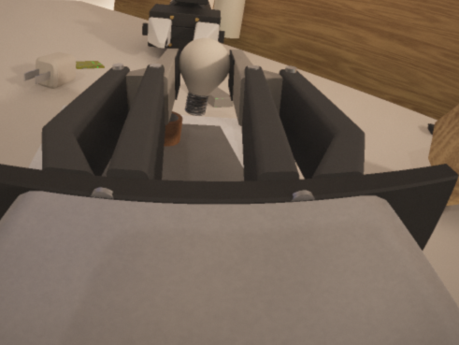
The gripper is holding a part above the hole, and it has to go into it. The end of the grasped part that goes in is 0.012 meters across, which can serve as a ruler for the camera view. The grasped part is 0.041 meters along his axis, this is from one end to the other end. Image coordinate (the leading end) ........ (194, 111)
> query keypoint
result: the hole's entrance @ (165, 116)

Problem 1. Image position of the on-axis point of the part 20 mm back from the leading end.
(201, 77)
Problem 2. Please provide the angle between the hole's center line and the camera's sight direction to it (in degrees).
67°
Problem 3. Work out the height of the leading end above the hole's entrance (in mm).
2 mm
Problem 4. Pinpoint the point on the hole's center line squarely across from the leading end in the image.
(166, 112)
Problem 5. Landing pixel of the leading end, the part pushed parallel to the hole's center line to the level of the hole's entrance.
(194, 115)
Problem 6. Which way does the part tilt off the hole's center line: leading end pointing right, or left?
left
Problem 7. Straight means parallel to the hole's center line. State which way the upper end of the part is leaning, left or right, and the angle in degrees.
Right, 3 degrees
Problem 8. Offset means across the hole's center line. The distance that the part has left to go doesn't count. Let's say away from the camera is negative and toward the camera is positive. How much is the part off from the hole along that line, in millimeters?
-7 mm
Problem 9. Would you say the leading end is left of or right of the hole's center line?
right
